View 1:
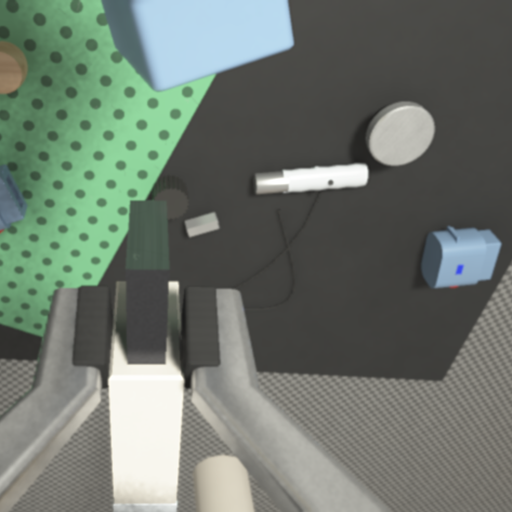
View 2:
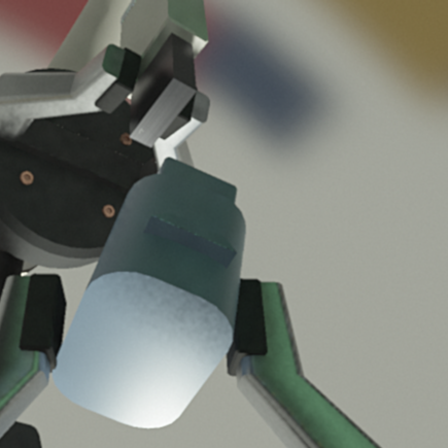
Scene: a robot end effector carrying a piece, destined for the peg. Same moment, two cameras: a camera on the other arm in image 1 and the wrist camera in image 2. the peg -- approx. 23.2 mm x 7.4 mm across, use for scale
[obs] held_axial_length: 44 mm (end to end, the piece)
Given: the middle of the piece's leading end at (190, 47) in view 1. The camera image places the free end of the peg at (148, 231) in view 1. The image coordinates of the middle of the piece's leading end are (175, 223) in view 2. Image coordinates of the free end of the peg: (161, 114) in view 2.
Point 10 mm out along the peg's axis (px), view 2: (162, 138)
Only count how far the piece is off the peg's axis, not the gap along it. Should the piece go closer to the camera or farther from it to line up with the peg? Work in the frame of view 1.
Farther
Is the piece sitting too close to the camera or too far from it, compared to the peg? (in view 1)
Too close
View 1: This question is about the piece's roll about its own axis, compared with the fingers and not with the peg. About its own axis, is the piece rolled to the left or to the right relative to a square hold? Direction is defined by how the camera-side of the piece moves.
Left
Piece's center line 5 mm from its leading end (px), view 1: (182, 12)
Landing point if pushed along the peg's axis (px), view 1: (181, 244)
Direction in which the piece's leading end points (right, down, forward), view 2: [0.18, -0.61, 0.77]
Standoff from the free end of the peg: 34.9 mm
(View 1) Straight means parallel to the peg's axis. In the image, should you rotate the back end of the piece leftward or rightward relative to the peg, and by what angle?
Rightward, 16°
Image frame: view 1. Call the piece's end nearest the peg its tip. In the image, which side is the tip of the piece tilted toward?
Right
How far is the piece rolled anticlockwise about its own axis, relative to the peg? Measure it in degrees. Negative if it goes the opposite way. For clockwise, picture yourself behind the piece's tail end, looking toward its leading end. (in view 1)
12
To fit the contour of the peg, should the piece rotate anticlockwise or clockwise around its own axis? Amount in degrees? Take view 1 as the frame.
Clockwise, 12°
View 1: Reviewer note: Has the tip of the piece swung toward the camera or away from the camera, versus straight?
The tip has swung 3° toward the camera.
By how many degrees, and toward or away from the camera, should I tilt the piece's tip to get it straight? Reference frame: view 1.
3 degrees, away from the camera.
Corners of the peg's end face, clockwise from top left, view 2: (173, 78), (196, 91), (151, 147), (129, 137)
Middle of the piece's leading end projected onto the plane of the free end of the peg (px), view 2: (172, 133)
